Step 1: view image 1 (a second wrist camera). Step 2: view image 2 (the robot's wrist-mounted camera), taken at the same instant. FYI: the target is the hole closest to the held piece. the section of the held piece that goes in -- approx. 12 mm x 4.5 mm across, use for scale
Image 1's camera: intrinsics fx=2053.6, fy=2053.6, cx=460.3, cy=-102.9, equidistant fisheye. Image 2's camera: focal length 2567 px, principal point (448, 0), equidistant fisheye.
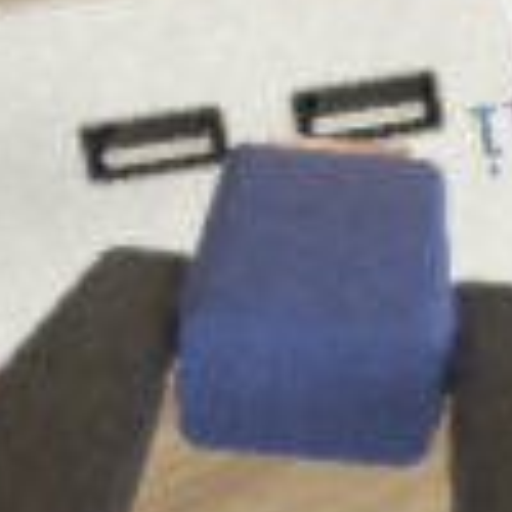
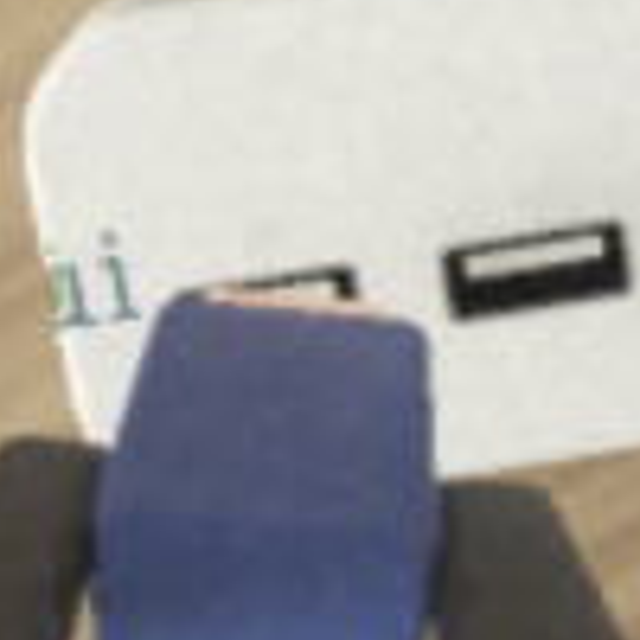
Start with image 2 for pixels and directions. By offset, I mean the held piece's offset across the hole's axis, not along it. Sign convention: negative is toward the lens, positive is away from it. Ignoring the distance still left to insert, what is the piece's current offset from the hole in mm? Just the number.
-2

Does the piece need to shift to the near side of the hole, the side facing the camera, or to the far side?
far

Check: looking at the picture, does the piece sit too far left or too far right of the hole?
Too far right

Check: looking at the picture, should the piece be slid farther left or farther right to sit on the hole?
Farther left

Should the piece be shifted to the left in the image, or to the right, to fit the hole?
It should be shifted to the left.

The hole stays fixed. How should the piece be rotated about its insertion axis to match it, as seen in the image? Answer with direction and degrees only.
counterclockwise 15 degrees

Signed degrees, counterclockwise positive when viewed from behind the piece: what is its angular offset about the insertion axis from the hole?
-15

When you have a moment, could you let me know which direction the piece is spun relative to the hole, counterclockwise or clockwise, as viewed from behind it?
Clockwise
